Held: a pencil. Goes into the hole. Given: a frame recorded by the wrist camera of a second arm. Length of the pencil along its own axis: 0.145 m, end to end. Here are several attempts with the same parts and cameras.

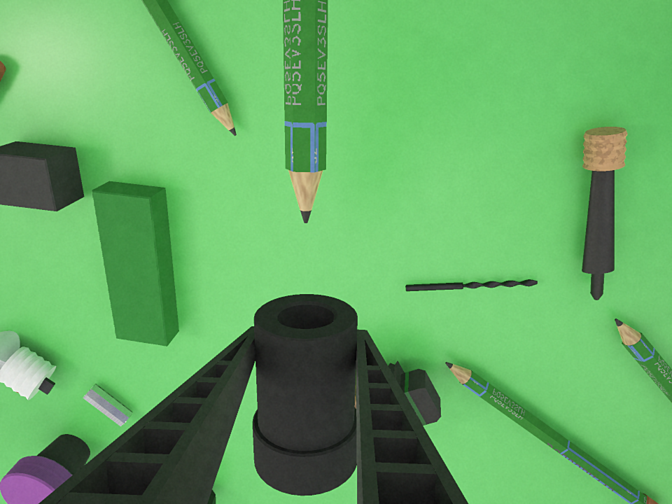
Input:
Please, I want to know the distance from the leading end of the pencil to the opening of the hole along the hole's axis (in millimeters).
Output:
23.8 mm

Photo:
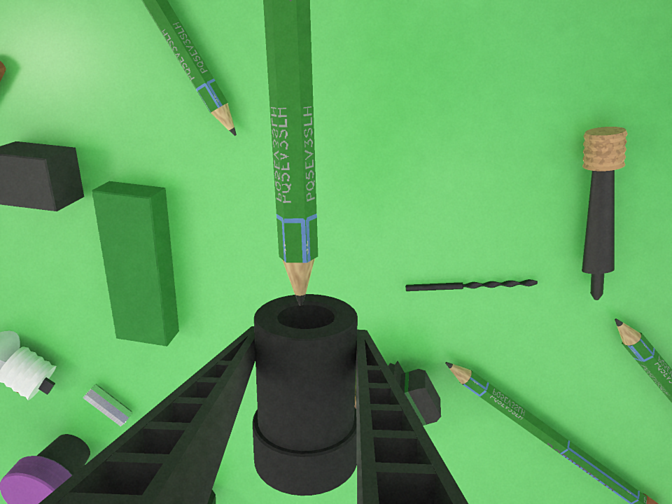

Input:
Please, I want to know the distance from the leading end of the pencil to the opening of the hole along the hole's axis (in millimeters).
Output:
3.5 mm
